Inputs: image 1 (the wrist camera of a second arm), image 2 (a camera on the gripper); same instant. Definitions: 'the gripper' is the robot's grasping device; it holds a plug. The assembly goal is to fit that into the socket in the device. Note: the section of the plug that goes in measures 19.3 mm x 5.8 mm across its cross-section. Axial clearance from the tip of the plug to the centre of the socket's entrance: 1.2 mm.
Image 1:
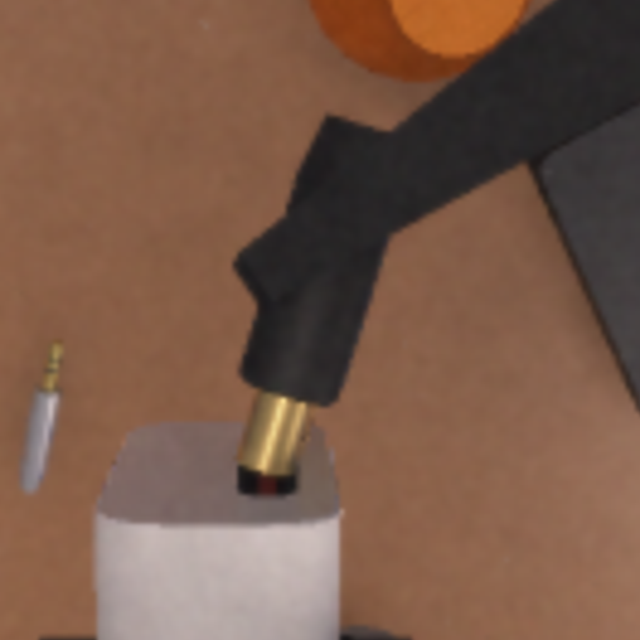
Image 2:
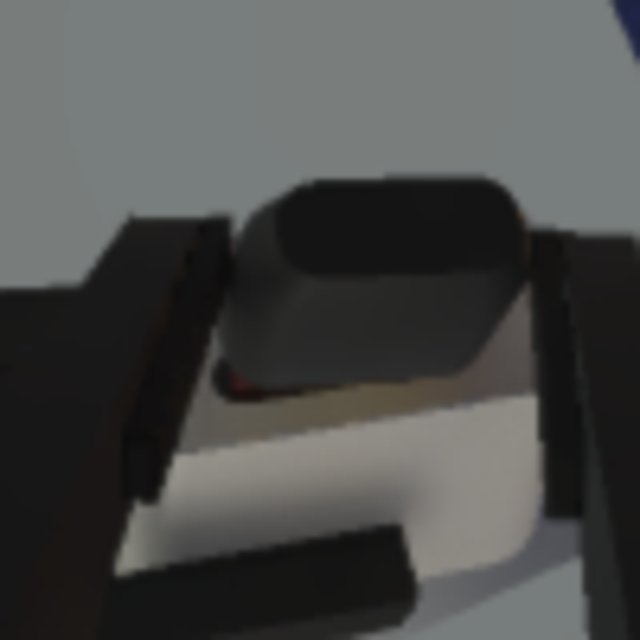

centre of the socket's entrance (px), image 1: (267, 472)
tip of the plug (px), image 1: (270, 455)
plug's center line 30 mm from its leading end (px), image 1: (356, 170)
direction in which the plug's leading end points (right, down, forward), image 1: [-0.28, 0.94, 0.20]
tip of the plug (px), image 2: (339, 355)
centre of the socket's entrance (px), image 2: (315, 364)
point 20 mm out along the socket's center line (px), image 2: (326, 236)
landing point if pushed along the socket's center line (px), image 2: (339, 363)
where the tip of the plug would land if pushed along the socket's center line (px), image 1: (270, 467)
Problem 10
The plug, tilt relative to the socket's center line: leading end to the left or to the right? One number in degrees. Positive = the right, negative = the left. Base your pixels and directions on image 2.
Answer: -6
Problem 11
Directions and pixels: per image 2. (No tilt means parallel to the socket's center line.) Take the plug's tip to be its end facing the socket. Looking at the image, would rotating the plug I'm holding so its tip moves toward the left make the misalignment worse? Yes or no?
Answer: Yes
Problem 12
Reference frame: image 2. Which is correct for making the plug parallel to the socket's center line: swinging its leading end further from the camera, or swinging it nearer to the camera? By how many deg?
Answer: nearer, 15°
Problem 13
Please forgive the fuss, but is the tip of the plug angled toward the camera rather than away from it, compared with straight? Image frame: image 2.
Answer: No
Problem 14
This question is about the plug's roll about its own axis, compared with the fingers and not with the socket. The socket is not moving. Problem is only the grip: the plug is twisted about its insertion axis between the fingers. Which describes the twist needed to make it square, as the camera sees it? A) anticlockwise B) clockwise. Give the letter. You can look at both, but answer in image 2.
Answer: B
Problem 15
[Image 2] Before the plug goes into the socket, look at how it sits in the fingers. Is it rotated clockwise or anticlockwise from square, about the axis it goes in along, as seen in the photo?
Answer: It's rotated anticlockwise from square.
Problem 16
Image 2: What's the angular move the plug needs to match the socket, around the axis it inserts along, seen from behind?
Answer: 6 degrees counterclockwise
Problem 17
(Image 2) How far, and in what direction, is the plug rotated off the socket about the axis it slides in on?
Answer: 6 degrees clockwise
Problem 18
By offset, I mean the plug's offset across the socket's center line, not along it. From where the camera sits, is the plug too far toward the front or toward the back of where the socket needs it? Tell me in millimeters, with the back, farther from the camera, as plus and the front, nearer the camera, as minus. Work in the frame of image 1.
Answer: +2.2 mm
